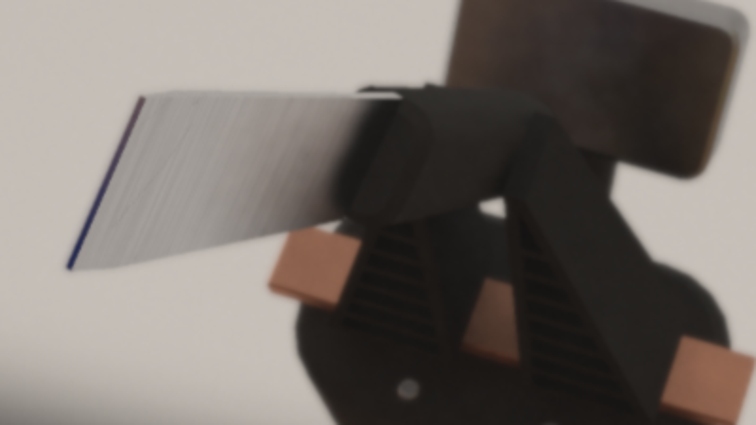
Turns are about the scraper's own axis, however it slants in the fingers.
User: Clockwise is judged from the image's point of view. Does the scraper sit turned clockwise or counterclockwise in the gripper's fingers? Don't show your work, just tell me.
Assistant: Clockwise
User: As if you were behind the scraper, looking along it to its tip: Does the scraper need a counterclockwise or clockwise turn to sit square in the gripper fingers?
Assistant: Clockwise
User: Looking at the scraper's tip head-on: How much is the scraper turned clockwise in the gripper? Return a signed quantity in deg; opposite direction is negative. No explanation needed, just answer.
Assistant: 13
